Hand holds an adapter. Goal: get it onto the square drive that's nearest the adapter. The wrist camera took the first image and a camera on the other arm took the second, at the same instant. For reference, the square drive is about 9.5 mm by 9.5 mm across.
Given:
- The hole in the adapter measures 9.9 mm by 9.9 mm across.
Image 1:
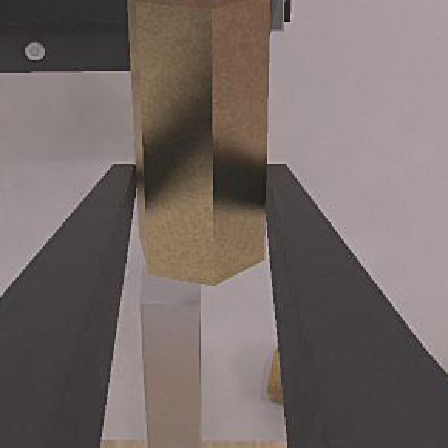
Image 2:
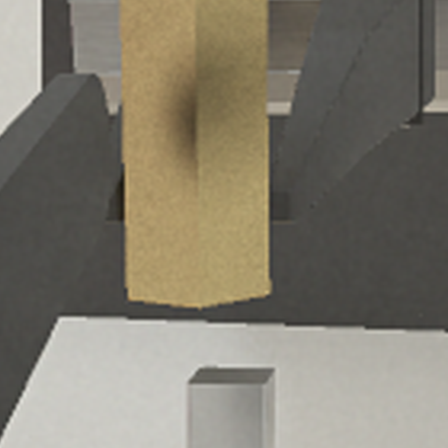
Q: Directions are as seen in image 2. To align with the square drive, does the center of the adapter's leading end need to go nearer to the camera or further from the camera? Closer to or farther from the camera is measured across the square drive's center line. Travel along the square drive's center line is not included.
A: Nearer
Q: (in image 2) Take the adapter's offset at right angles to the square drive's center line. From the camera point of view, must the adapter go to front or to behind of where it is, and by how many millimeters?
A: To front, 4.5 mm
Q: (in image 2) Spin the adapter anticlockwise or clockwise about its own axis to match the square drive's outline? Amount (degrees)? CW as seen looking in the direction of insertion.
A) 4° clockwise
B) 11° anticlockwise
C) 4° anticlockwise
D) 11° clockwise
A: D
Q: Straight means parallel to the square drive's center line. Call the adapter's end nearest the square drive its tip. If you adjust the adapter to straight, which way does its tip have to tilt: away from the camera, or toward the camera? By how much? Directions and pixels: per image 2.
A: Toward the camera, 7 degrees
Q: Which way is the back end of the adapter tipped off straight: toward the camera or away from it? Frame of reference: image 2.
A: The back end is tipped toward the camera.
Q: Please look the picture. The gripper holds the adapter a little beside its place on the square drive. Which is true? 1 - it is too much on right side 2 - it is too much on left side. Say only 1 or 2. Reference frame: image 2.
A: 2
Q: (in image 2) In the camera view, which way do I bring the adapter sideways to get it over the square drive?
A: To the right
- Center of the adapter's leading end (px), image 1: [200, 250]
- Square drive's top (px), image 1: [170, 283]
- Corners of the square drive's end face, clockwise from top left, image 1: [142, 264], [201, 264], [200, 304], [138, 304]
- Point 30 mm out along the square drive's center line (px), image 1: [165, 123]
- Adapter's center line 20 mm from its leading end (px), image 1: [198, 128]
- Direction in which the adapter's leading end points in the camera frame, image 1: [0.02, 0.88, 0.47]
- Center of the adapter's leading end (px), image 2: [198, 287]
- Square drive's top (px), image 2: [232, 375]
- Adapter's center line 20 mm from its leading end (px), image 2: [195, 128]
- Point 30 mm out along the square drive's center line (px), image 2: [231, 128]
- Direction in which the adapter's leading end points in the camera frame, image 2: [0.00, 0.99, 0.13]
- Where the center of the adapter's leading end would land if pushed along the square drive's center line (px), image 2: [198, 368]
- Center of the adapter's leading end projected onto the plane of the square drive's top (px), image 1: [201, 300]
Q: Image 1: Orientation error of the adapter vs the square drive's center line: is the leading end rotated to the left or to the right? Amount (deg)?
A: 0°
